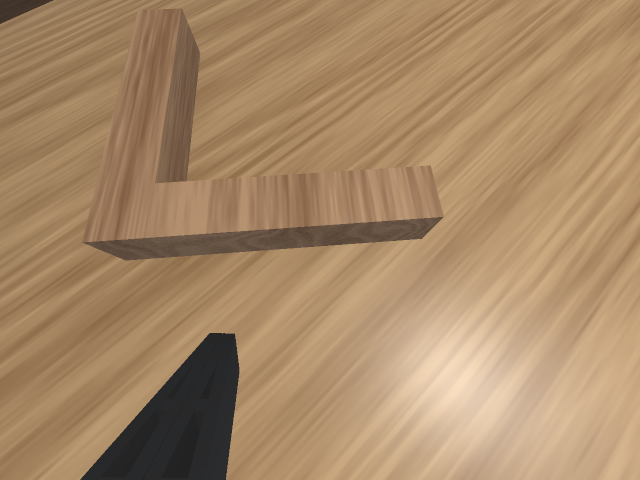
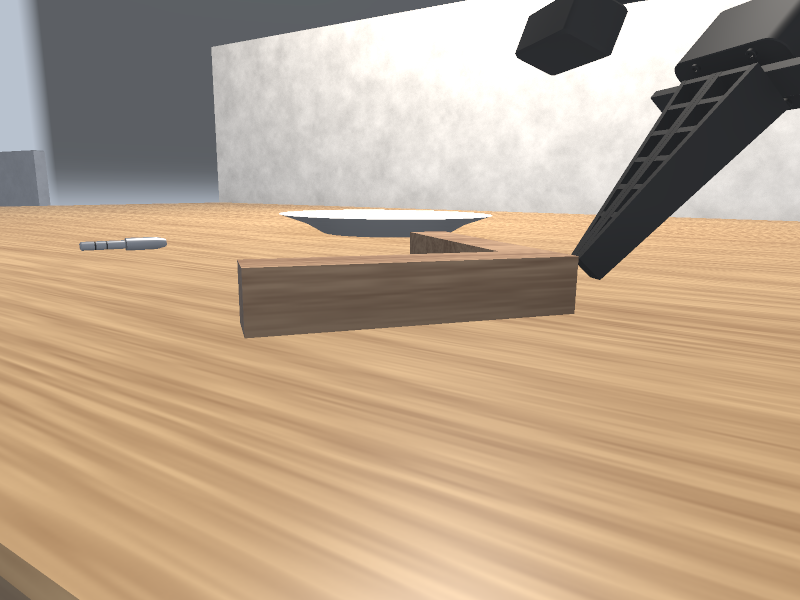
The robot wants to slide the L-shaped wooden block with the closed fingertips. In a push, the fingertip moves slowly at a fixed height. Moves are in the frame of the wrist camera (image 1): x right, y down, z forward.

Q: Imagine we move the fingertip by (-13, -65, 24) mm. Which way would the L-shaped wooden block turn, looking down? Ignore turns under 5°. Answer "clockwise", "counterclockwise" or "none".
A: none

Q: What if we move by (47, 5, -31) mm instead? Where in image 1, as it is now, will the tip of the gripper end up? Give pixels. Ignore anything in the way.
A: (380, 432)

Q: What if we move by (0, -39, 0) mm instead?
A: (225, 239)

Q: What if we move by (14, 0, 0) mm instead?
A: (266, 352)

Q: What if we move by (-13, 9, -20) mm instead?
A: (149, 416)
